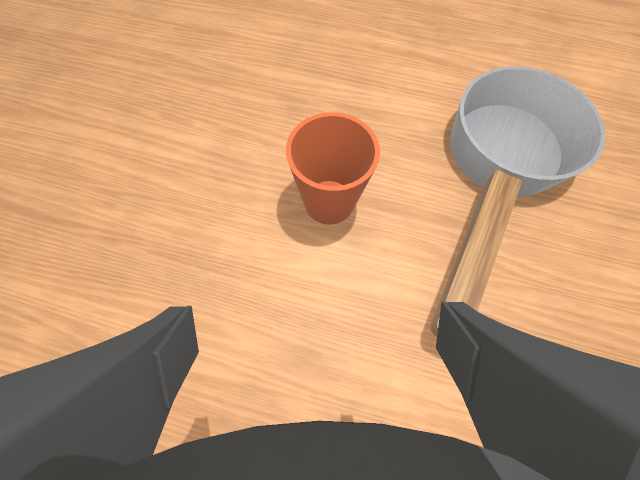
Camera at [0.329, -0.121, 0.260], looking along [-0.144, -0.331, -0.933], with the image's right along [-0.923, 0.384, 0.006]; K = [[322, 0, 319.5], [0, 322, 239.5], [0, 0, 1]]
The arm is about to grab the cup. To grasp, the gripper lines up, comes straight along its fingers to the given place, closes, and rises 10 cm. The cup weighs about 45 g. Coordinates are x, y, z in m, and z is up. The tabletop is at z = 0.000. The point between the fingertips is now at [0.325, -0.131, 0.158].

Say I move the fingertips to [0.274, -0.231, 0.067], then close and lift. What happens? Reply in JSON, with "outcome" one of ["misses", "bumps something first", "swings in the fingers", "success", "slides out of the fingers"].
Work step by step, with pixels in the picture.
Open fingertips: [277, 176] and [384, 175]
Their height above the table: 0.067 m
Way in: clear.
The fingers overlap it by 0.018 m from their tips.
Width at the pads: 0.059 m
Once gripped, the pads press on it about 20° from head-on.
Weight: about 45 g
Center of mass: [330, 180]
The pads can hold that.
Answer: {"outcome": "success"}
